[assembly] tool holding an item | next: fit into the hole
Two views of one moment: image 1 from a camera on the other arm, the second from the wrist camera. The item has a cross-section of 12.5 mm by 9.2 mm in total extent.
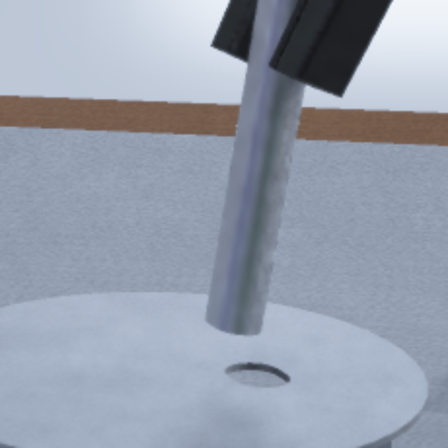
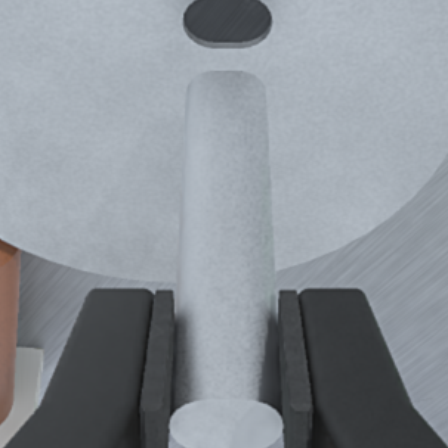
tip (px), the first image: [232, 325]
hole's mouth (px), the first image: [257, 375]
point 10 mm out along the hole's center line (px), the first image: [260, 325]
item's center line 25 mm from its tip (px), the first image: [255, 196]
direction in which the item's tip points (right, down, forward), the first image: [-0.10, 0.93, 0.34]
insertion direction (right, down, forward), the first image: [0.02, 0.93, 0.37]
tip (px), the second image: [226, 95]
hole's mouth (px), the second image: [227, 22]
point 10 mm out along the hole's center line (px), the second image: [227, 63]
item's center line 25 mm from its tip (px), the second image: [226, 199]
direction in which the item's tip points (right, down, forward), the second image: [0.00, -0.60, 0.80]
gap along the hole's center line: 11 mm
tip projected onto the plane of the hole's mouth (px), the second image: [226, 51]
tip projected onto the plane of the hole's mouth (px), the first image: [229, 378]
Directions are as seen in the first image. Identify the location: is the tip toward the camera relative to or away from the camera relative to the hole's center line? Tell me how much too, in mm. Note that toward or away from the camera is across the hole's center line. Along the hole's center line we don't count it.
3 mm toward
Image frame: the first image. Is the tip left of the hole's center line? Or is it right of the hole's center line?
left
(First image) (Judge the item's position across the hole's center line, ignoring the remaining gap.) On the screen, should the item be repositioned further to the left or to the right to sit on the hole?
It should be repositioned further to the right.
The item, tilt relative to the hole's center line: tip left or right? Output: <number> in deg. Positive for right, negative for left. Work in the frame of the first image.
-6
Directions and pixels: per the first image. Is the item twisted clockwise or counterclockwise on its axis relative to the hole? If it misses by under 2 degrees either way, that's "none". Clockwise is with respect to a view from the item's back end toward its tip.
none
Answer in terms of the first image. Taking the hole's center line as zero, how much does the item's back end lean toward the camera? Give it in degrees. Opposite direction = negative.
-3
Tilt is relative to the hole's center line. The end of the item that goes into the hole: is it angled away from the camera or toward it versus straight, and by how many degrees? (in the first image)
Toward the camera, 3°
